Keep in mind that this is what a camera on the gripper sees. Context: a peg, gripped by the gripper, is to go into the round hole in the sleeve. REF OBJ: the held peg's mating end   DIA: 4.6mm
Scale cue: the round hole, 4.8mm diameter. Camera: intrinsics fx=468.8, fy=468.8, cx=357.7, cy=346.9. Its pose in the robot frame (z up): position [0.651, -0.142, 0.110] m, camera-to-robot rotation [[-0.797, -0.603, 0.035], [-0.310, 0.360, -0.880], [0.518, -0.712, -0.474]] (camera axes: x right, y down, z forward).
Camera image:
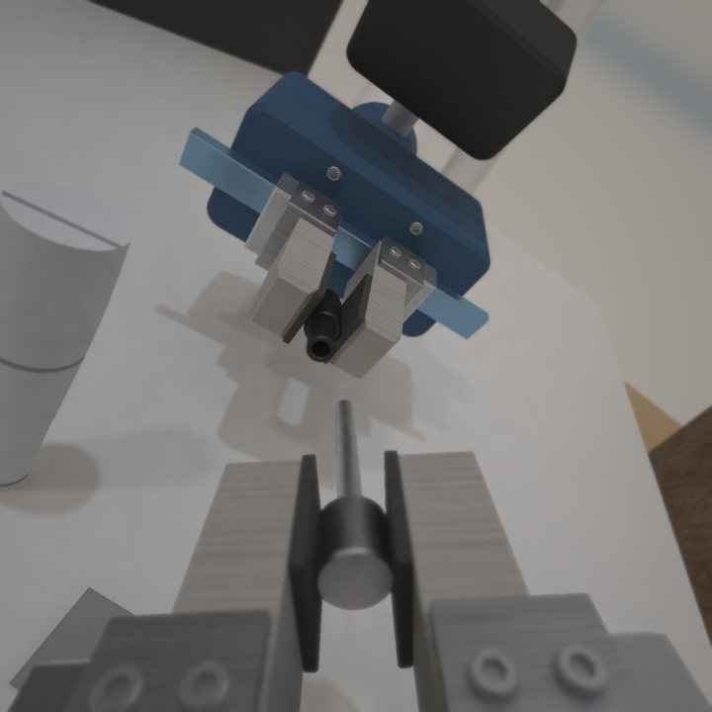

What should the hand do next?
Swing the peg's back end 6.5° away from the camera, pivoting on its tip. Shift the peg 6.3 mm left and 8.2 mm toward the camera. Then guide it straight in.
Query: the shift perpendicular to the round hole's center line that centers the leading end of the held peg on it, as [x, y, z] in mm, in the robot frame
[9.1, 2.7, 4.2]
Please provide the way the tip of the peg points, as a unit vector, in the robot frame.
[0.29, -0.93, -0.22]
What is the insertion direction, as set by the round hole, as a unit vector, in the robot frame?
[0.33, -0.94, -0.11]
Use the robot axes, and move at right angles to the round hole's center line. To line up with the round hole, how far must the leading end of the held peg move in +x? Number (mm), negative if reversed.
9.1
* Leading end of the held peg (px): (344, 408)
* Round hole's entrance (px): (320, 350)
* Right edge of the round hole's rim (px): (330, 350)
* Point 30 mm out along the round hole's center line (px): (315, 417)
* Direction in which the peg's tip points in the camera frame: [-0.06, -0.35, 0.93]
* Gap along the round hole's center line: 14.7 mm
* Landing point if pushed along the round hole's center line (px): (343, 377)
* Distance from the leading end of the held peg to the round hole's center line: 10.4 mm
